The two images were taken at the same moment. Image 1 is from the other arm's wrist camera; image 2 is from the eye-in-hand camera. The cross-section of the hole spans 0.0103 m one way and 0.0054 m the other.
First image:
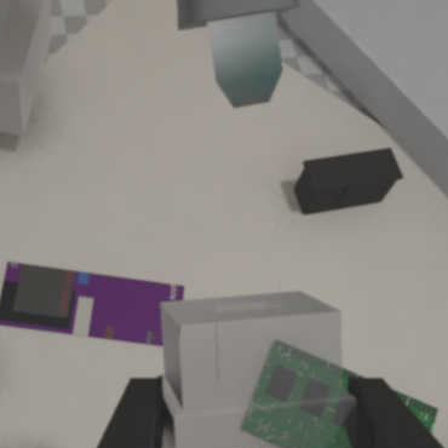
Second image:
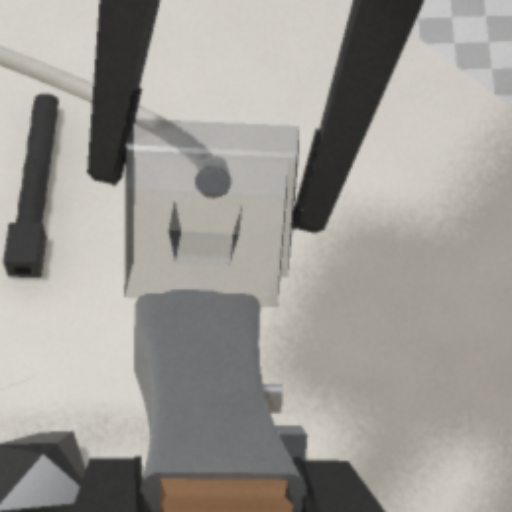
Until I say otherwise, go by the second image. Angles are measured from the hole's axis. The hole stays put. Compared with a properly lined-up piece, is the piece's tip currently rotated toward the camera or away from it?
The tip is rotated 5.4° away from the camera.

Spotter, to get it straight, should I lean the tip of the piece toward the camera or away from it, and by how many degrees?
Toward the camera, 5.4°

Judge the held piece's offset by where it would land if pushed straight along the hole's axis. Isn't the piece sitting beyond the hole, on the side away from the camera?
No

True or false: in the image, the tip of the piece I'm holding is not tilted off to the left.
False

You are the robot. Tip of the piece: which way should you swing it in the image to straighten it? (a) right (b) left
a

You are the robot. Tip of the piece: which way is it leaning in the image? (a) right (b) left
b
